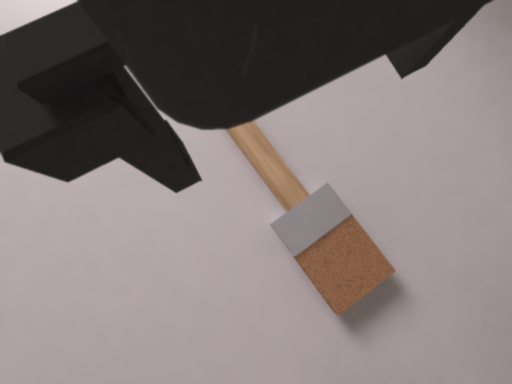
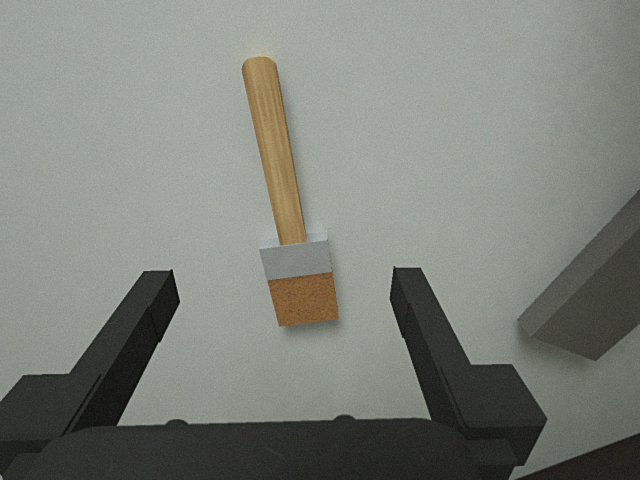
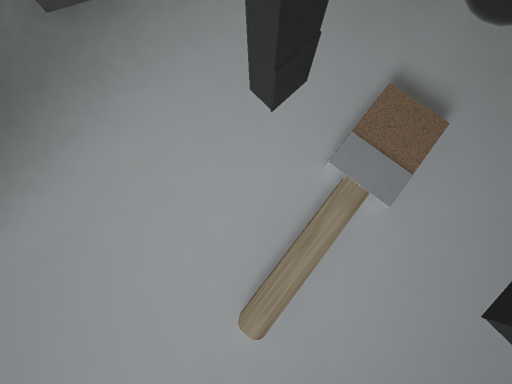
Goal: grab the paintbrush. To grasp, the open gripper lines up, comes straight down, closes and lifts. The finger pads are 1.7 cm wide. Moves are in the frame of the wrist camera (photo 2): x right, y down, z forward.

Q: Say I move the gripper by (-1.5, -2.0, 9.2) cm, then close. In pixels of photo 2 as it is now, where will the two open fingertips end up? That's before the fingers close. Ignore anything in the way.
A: (209, 238) and (341, 237)

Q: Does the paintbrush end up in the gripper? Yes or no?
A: Yes

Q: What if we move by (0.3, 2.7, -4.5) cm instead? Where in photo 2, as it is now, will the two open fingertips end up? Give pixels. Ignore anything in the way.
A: (120, 400) and (431, 392)

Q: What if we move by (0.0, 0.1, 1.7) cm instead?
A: (191, 284) and (383, 281)
